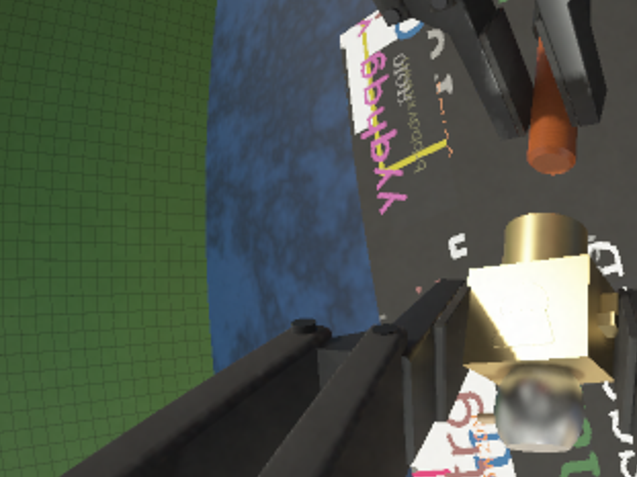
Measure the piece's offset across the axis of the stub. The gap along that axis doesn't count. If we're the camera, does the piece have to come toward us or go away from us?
away from us
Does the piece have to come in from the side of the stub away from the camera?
No
